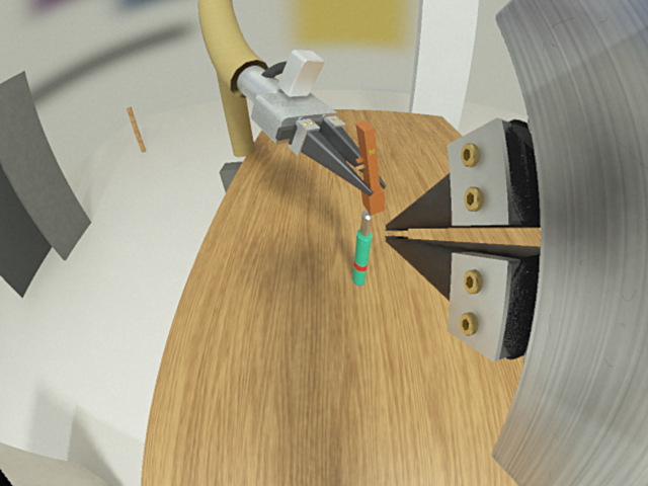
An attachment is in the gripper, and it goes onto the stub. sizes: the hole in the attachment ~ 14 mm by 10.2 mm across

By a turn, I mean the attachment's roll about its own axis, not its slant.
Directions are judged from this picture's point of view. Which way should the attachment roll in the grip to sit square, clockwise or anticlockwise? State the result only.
anticlockwise
